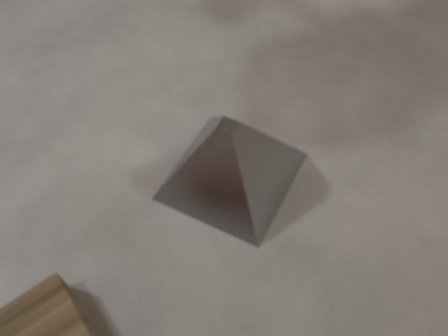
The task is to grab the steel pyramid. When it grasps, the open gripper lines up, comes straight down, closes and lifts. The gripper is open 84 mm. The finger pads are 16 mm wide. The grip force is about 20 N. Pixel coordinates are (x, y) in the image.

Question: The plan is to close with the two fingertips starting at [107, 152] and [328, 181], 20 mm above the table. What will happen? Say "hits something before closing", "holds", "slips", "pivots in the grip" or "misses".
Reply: slips
